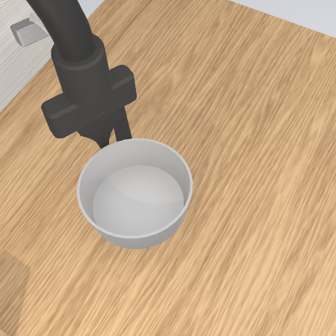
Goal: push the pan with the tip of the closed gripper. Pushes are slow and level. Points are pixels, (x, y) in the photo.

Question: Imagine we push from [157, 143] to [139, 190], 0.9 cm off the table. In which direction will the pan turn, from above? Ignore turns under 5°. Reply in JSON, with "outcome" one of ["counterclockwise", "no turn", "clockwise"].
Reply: {"outcome": "no turn"}
